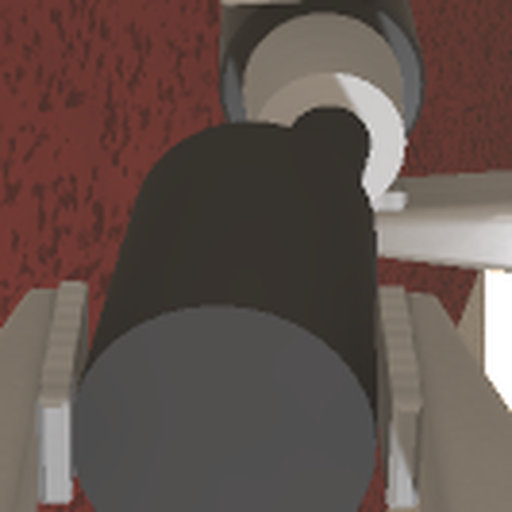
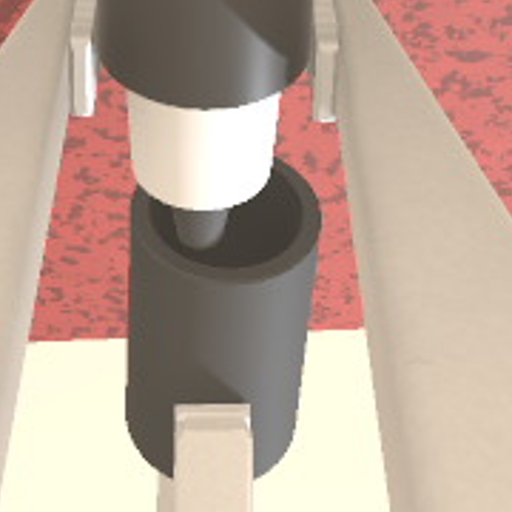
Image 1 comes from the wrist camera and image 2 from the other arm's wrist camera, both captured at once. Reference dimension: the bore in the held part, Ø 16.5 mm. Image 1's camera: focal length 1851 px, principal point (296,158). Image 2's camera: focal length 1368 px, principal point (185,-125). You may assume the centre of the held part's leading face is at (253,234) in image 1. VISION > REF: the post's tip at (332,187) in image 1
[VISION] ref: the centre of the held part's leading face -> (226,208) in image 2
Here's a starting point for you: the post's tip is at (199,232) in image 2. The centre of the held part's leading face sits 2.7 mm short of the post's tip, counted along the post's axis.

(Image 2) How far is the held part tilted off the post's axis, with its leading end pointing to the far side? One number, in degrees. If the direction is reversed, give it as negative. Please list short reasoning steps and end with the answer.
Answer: Leading end at (226,208)
30 mm back along its center line: (212,392)
If it were straight, that would be at (219,406)
The difference has a component of 13.1 px to the far side
At about 6.93 px/mm, that's 13.1 / 6.93 = 1.9 mm
Its rear end leans asin(1.9 / 30) = 4° that way, so its leading end points to the near side
Answer: -4

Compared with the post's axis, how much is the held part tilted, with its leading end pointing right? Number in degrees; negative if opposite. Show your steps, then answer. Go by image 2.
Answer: Leading end at (226,208)
30 mm back along its center line: (212,392)
If it were straight, that would be at (219,406)
The difference has a component of 7.6 px left
At about 8.57 px/mm, that's 7.6 / 8.57 = 0.9 mm
Its rear end leans asin(0.9 / 30) = 2° that way, so its leading end points right
Answer: 2

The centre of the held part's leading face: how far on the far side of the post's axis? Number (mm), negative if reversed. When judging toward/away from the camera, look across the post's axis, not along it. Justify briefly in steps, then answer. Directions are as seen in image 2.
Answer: Image 2: leading end at (226,208), post at (199,232)
Image 1: leading end at (253,234), post at (332,187)
Let g be the gap along the axis, d the offset away from image 2's camera, and s the offset to the right in image 2
s ≈ 2.6 mm
In image 2 it looks -2.6 mm out along the axis: 0.73 g - 0.68 d + 0.01 s = -2.6
In image 1 it looks -6.9 mm across the axis (right is positive): -1.0 d - 0.06 s = -6.9
Solving: g = 2.7 mm, d = 6.7 mm
Answer: 6.7
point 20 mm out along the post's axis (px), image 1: (344,300)
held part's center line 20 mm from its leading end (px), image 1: (236,348)
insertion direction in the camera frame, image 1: [-0.02, -0.40, 0.92]
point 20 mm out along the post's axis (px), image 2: (196,373)
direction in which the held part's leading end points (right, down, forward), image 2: [0.04, -0.85, -0.53]
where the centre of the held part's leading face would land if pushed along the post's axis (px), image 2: (226,188)
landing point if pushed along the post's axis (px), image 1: (253,220)

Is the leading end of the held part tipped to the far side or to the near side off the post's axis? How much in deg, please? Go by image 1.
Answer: 2° to the far side

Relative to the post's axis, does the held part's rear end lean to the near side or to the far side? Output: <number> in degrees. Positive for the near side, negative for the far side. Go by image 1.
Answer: 2

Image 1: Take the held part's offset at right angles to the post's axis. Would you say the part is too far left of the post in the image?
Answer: Yes

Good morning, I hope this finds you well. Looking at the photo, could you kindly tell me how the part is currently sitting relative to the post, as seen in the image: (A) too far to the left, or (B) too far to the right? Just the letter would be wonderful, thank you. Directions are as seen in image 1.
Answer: A
